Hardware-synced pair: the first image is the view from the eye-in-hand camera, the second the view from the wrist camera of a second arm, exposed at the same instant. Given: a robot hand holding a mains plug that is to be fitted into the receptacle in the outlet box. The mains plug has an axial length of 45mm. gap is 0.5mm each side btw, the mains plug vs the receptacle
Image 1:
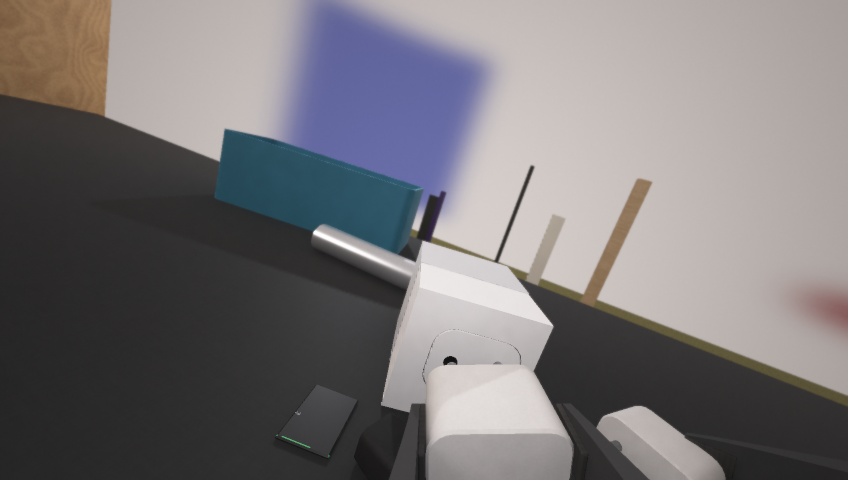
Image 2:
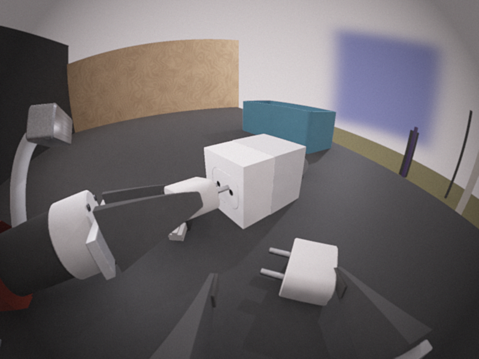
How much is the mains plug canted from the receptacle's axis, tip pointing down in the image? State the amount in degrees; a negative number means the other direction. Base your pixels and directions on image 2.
1
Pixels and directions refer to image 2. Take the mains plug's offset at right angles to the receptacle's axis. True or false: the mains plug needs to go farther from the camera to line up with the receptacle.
True
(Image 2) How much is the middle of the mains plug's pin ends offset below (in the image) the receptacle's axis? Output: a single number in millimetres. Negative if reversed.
-2.4
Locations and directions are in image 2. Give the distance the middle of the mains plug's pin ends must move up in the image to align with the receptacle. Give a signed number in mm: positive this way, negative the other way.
-2.4
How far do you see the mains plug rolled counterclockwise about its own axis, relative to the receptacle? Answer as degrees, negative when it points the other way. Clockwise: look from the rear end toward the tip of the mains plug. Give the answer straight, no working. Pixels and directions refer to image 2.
17
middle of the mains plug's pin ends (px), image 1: (474, 365)
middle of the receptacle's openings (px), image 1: (471, 368)
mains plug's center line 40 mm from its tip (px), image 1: (495, 450)
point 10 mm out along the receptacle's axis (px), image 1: (475, 384)
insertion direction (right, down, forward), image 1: [-0.01, -0.24, 0.97]
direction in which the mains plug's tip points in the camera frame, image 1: [-0.01, -0.21, 0.98]
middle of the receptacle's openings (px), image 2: (224, 188)
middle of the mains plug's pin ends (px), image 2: (222, 185)
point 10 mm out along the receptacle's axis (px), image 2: (214, 191)
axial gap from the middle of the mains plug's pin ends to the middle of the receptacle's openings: 2.1 mm
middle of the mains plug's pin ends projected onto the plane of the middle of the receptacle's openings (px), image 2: (224, 185)
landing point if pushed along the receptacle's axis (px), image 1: (473, 362)
